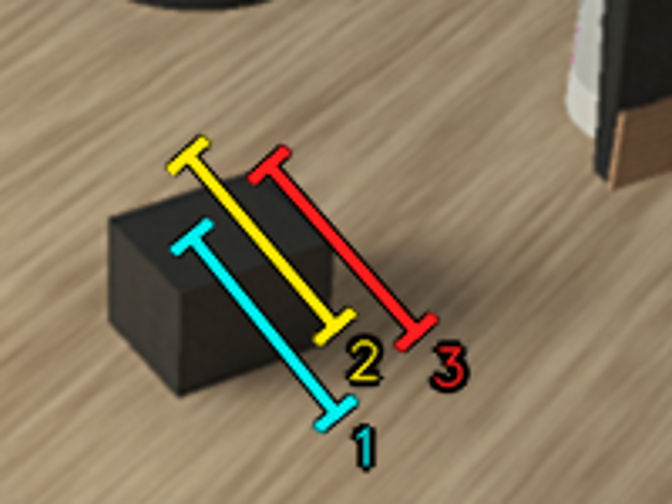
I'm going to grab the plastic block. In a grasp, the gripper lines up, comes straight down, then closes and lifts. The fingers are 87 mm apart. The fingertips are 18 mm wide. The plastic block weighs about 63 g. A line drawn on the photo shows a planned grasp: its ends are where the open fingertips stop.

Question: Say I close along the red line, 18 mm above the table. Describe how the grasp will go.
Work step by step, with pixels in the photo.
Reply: Open fingertips: (269, 165) and (416, 332)
Way in: clear.
Between the pads: nothing. They close 3 mm to the side of it.
Answer: The fingers miss it, and close on air.
